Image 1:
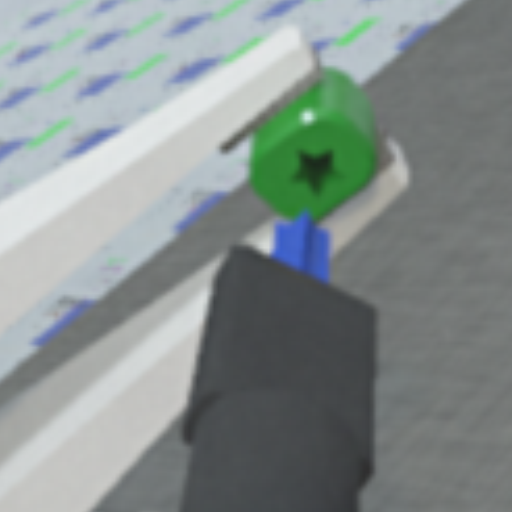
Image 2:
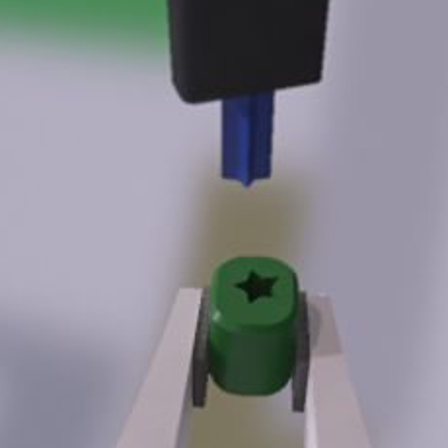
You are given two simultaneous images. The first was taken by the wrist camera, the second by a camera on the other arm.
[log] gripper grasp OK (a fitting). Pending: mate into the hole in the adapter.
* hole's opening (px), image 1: [316, 171]
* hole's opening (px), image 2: [257, 286]
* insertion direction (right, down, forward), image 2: [-0.05, 0.79, 0.61]
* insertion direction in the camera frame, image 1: [-0.02, -0.53, 0.85]
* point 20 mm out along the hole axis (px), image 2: [263, 195]
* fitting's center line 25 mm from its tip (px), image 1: [290, 336]
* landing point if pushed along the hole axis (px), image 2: [241, 285]
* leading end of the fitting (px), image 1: [302, 234]

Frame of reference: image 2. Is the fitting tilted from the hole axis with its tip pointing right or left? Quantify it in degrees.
0.8° right

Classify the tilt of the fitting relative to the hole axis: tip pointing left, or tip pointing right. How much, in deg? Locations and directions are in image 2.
0.8° right
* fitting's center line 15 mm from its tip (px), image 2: [247, 88]
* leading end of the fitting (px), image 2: [246, 173]
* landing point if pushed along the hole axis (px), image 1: [305, 157]

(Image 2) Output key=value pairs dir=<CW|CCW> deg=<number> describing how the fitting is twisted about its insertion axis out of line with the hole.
dir=CCW deg=23.1

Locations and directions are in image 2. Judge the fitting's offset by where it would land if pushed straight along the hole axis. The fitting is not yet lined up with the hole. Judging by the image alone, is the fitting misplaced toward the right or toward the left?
Toward the left

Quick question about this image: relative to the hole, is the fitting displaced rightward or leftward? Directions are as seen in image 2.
It's displaced leftward.
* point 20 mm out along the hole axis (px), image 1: [315, 235]

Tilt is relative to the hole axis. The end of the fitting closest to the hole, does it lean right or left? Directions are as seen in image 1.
It leans right.

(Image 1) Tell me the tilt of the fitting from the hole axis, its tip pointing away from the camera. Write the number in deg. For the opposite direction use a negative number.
-0.7
